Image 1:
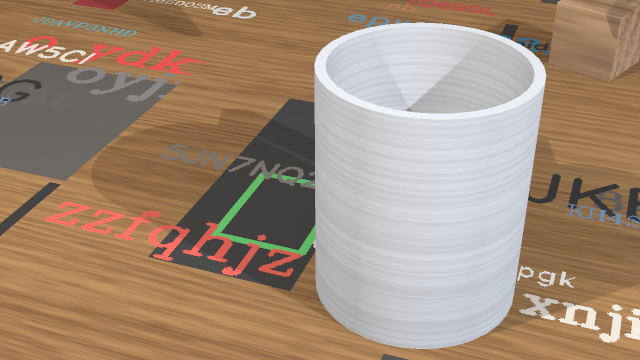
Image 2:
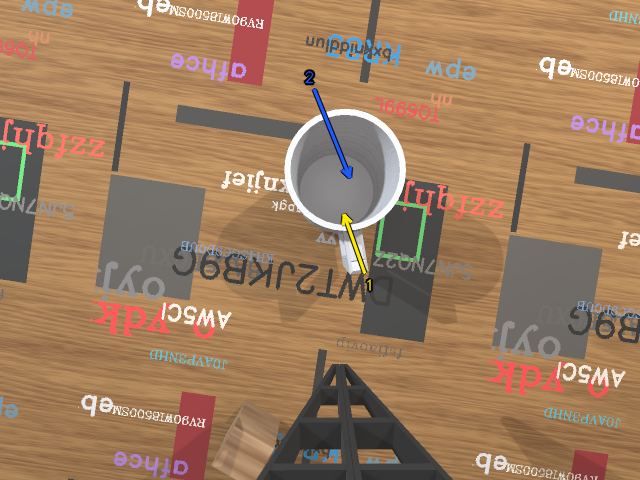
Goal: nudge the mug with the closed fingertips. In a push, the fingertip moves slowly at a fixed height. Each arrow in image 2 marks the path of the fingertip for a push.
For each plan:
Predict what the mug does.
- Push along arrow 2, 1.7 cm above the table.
It slides, and turns clockwise by about 20° (seen from above).
